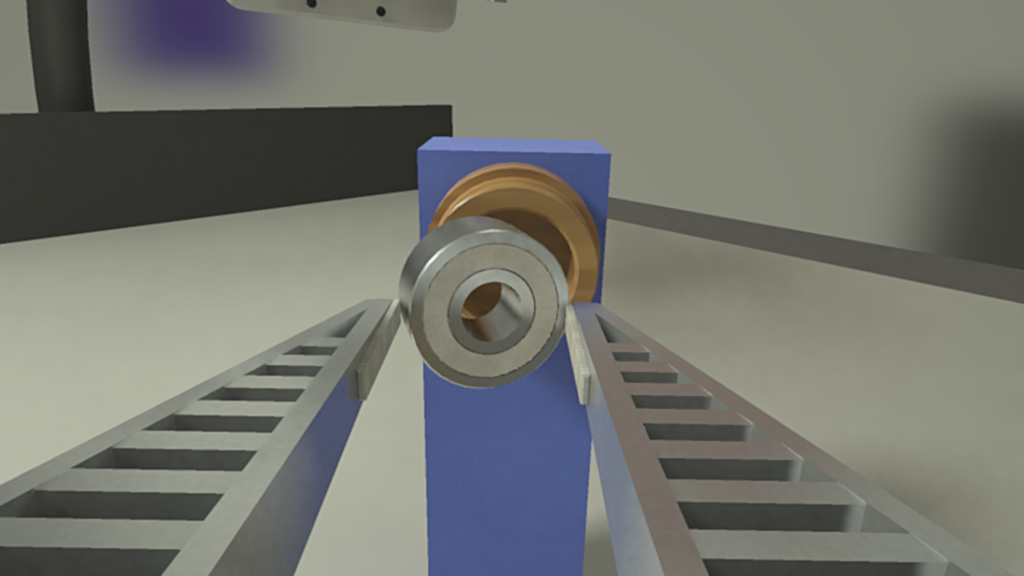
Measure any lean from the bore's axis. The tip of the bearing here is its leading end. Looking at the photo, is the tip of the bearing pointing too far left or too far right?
It's pointing too far left.
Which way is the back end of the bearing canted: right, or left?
It's canted right.
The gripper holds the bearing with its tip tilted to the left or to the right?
The tip is tilted to the left.
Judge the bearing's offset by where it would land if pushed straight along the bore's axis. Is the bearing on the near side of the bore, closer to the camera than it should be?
Yes
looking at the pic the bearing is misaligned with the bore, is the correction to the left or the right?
to the right
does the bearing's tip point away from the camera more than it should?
yes
